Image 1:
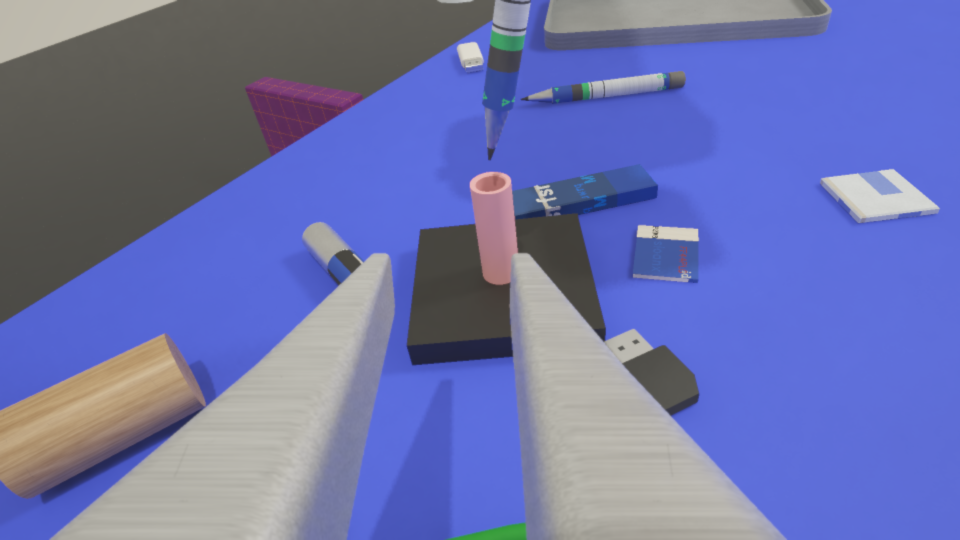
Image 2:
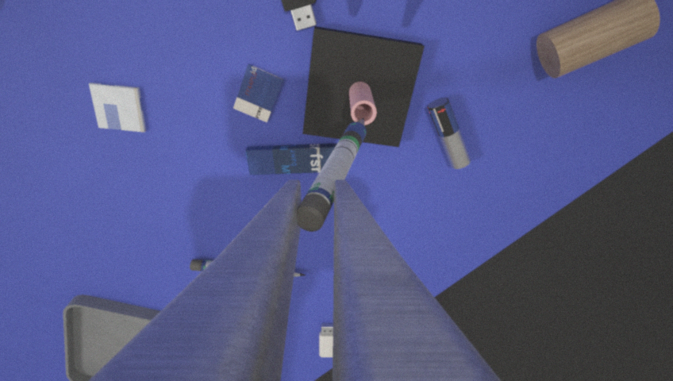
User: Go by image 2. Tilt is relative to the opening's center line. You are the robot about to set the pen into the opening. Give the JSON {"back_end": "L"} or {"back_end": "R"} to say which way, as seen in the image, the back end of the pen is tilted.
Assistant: {"back_end": "L"}
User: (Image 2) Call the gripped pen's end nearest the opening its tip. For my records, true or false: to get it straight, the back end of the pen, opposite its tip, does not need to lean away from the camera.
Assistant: False
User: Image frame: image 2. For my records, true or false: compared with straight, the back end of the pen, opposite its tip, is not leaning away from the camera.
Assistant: True
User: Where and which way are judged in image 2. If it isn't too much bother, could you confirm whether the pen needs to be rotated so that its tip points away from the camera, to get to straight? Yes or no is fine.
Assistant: No
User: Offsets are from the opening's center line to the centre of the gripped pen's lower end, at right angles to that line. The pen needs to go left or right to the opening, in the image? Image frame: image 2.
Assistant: Right
